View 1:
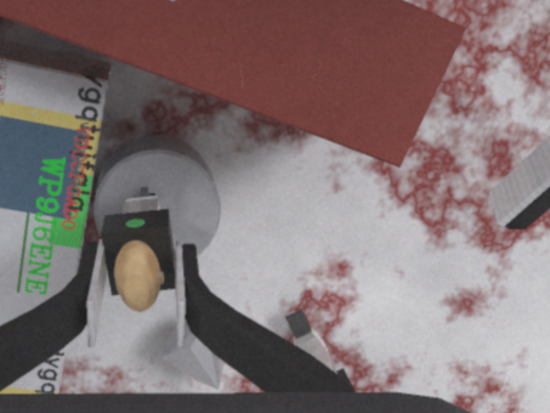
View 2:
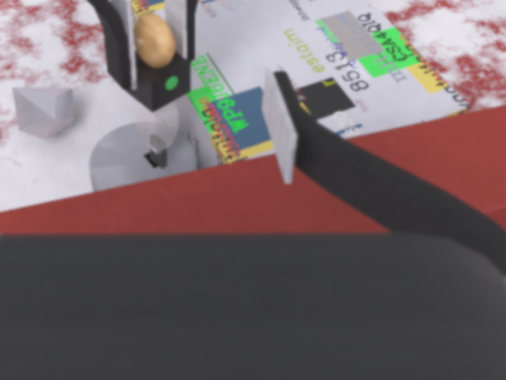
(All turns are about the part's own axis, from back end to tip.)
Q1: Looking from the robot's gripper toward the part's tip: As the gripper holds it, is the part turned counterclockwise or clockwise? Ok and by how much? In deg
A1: Counterclockwise, 8 degrees

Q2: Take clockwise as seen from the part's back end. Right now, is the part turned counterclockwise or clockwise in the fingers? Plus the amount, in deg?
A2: Counterclockwise, 8 degrees
